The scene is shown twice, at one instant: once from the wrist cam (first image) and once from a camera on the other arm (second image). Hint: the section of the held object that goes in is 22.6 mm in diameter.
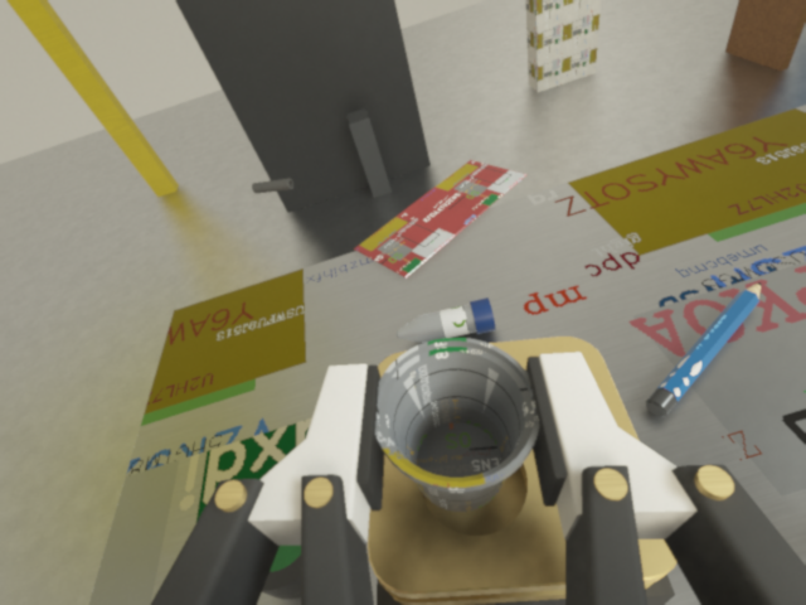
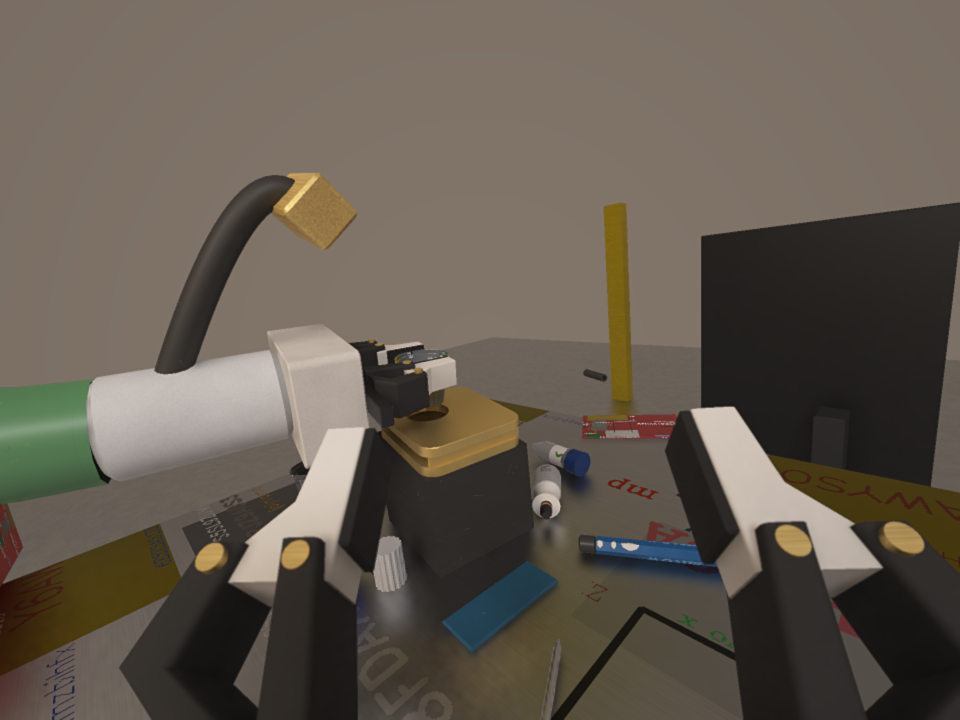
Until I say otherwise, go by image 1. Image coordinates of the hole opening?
(472, 476)
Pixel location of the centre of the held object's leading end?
(458, 463)
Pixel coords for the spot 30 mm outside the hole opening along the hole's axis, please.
(472, 418)
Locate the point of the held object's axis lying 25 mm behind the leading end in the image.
(454, 412)
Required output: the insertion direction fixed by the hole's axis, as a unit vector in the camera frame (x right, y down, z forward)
[0.11, 0.69, 0.71]
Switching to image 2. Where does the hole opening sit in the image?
(427, 411)
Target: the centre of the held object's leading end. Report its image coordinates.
(425, 401)
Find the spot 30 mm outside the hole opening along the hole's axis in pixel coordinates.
(423, 365)
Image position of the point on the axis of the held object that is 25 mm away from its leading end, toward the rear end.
(422, 362)
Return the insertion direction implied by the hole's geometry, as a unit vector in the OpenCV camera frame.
[0.04, 0.95, 0.30]
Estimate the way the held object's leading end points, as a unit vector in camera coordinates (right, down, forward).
[0.04, 0.95, 0.30]
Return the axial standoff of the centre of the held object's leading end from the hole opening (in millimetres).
5.7 mm
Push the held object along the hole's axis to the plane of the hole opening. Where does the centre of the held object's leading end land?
(426, 409)
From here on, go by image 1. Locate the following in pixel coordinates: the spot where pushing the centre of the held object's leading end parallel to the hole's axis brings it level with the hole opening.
(459, 472)
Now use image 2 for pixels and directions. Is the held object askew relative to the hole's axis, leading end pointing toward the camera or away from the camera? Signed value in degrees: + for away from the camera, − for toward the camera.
0
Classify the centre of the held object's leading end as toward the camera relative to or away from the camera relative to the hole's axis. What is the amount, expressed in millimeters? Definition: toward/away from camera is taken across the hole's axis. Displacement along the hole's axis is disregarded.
away, 3.6 mm
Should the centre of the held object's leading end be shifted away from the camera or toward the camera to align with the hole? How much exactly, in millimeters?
toward, 3.6 mm
